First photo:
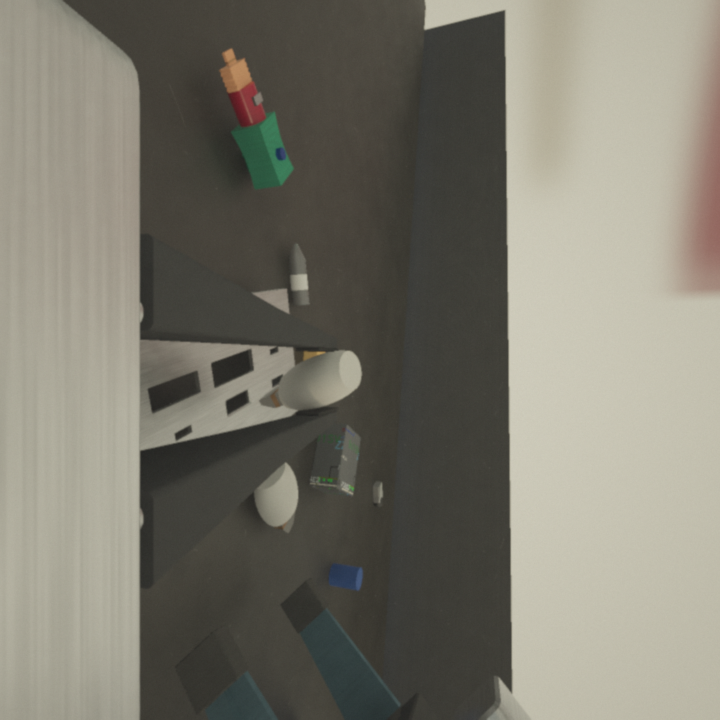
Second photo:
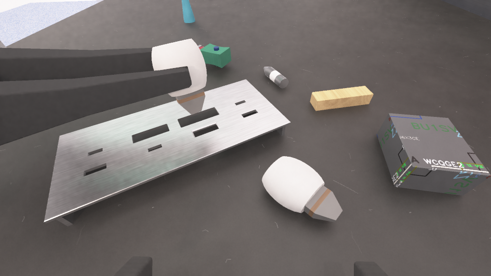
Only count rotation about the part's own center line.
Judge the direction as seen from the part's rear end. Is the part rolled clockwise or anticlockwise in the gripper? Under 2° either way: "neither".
Anticlockwise

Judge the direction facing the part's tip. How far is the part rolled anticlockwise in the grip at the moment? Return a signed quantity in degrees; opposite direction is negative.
-21

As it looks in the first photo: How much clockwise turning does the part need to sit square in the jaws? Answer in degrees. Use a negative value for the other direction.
21

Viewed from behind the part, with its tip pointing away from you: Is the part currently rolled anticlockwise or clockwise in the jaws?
Anticlockwise
